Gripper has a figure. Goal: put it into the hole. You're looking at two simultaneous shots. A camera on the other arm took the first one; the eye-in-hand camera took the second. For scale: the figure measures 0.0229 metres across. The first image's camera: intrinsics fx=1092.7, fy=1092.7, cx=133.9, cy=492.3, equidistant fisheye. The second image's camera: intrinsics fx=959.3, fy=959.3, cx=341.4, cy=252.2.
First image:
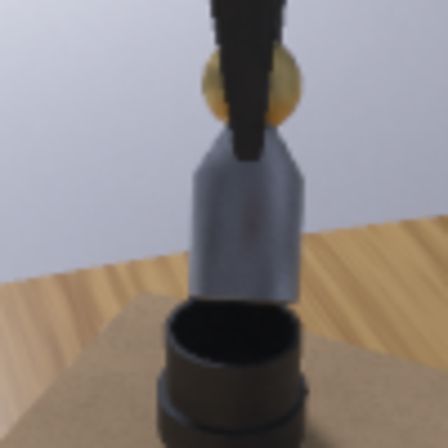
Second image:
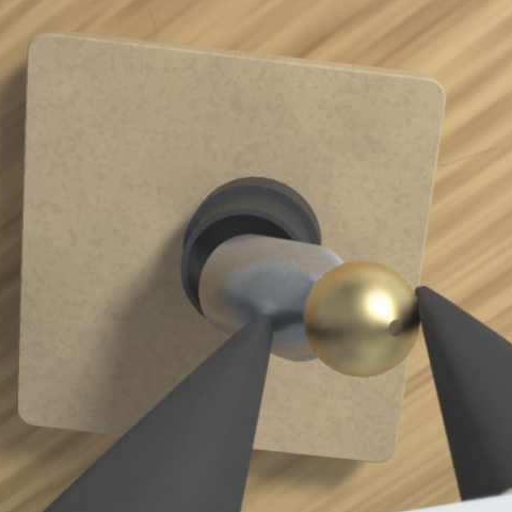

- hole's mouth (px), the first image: [233, 327]
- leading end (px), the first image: [243, 301]
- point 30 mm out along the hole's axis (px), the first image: [235, 198]
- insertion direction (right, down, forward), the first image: [0.04, 0.73, 0.68]
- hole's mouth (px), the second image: [245, 271]
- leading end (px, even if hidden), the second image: [246, 287]
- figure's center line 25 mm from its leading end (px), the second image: [305, 303]
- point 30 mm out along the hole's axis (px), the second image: [229, 315]
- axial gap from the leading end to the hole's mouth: 6.2 mm
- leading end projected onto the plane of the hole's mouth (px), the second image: [249, 278]
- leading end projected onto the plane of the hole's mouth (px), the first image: [242, 326]
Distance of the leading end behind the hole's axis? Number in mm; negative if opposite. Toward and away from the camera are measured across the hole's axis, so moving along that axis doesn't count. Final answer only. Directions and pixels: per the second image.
1.2
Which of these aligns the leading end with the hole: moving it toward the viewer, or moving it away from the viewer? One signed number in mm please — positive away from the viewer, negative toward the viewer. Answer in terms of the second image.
-1.2
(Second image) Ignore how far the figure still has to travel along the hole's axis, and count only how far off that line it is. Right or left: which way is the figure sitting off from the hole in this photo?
right
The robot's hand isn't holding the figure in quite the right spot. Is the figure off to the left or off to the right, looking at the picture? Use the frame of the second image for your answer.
It's off to the right.
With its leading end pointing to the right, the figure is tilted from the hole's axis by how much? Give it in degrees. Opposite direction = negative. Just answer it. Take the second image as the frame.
-27
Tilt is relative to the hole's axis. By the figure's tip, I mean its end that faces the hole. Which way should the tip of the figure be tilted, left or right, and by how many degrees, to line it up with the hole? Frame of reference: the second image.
Right, 27 degrees
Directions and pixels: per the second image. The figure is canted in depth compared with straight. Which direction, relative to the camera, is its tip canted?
Away from the camera
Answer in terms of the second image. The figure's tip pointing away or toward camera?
away
